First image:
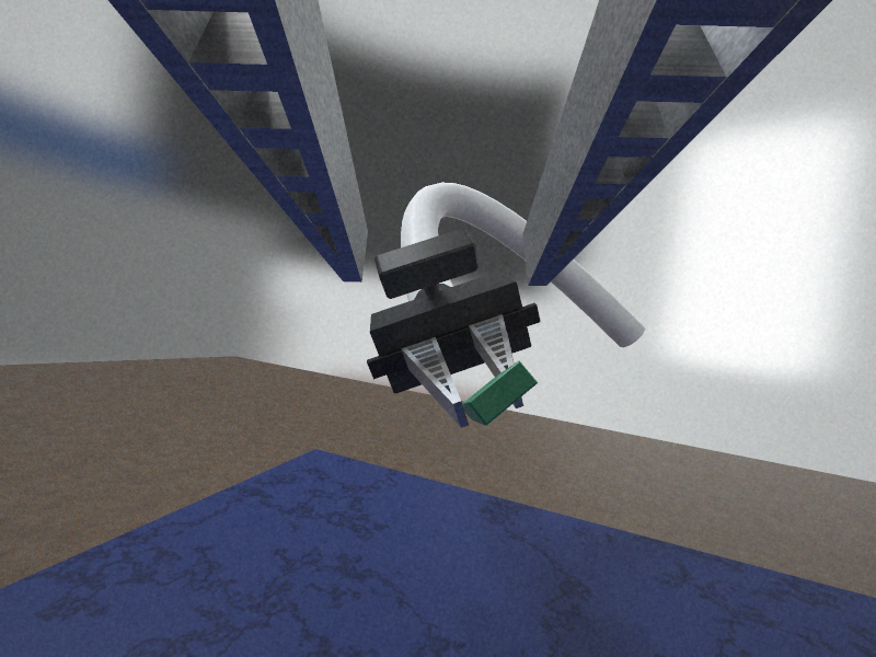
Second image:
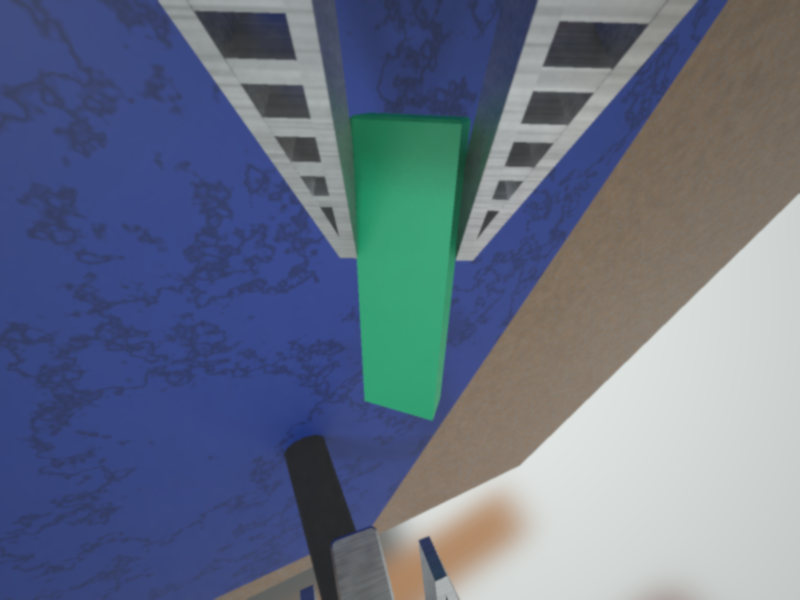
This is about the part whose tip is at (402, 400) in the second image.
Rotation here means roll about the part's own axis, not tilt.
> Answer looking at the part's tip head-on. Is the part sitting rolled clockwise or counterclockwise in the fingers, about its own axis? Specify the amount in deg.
counterclockwise, 19°
